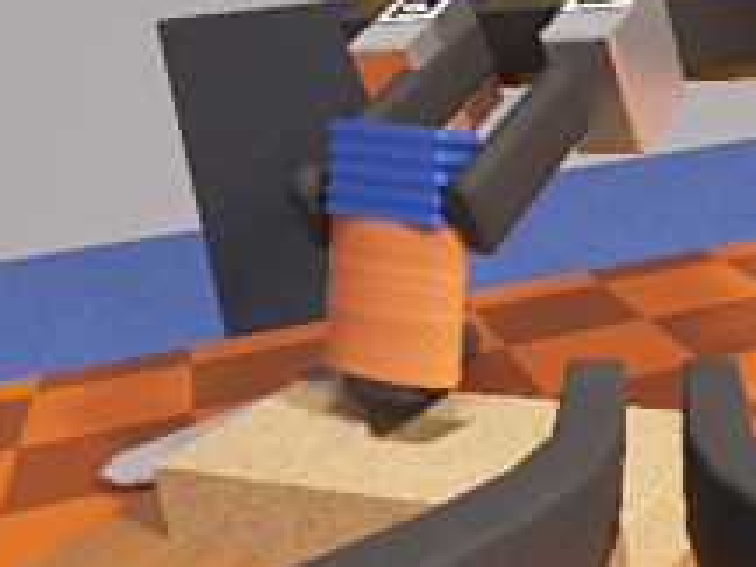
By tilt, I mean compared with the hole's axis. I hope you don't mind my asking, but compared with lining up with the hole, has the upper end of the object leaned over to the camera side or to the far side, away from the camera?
Far side
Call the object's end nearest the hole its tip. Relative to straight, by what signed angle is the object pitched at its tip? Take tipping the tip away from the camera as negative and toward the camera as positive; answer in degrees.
+7°
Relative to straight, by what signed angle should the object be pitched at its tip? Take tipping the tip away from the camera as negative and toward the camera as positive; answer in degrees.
-7°
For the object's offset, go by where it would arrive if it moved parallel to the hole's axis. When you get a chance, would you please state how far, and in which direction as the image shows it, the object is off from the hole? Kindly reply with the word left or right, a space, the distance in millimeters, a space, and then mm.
left 4.0 mm
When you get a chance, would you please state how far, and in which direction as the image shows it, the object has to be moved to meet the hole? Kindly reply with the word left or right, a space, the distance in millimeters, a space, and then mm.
right 4.0 mm
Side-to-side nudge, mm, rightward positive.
4.0 mm
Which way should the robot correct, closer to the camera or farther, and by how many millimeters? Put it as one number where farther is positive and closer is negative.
-3.4 mm
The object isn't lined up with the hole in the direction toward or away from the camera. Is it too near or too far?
Too far
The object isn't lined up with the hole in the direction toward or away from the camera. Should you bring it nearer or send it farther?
Nearer
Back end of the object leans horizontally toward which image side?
Right
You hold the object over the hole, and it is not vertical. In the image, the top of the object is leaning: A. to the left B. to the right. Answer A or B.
B
